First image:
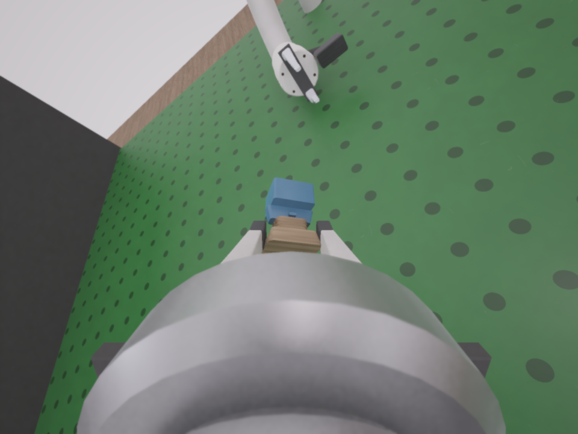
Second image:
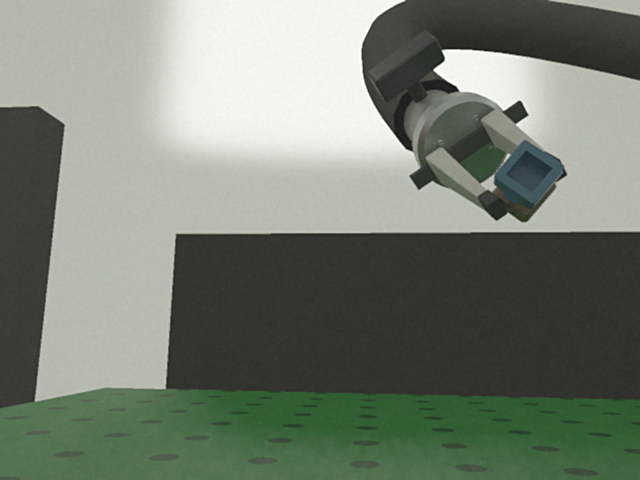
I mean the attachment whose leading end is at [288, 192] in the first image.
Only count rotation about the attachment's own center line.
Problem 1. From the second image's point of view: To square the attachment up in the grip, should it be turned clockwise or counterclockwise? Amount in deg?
Clockwise, 17.2°
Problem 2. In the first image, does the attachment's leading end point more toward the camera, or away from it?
Away
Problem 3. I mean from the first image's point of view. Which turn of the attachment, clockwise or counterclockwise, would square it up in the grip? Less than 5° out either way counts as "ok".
Counterclockwise
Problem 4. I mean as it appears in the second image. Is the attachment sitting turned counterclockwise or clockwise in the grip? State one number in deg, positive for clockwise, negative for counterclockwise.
-17.2
